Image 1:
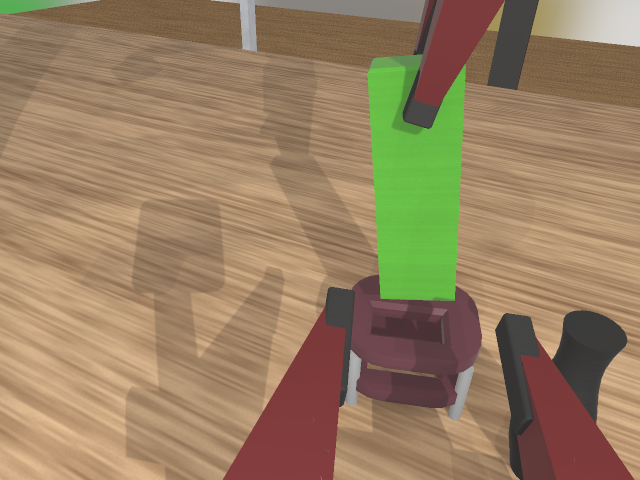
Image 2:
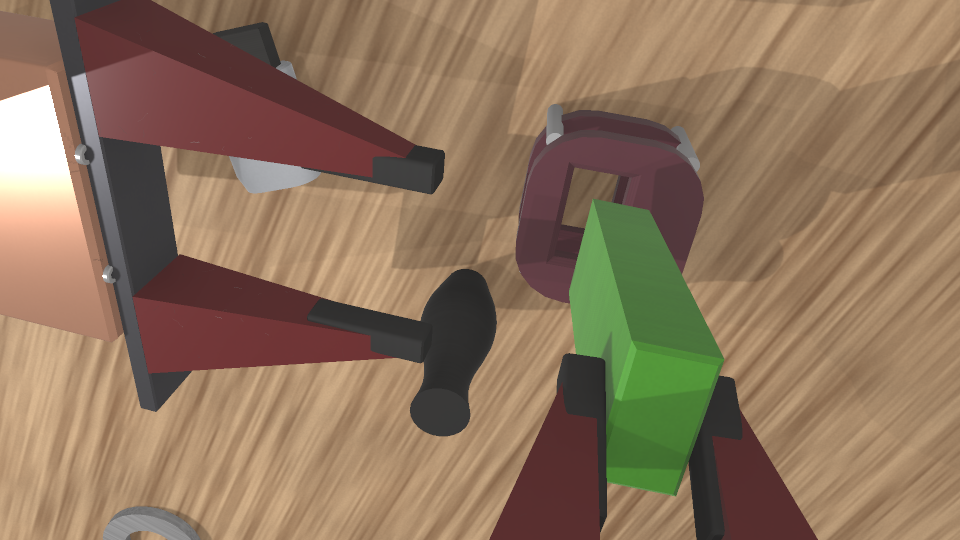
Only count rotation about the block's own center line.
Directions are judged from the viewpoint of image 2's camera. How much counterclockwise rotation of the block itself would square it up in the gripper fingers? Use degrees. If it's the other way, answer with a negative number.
4
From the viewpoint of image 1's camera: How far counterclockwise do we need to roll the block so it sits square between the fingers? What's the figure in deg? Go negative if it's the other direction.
4
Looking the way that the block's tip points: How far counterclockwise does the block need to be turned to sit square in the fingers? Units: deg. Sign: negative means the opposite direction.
4
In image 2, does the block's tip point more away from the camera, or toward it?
Away
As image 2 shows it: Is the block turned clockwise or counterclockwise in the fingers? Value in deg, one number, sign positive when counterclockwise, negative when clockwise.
-4
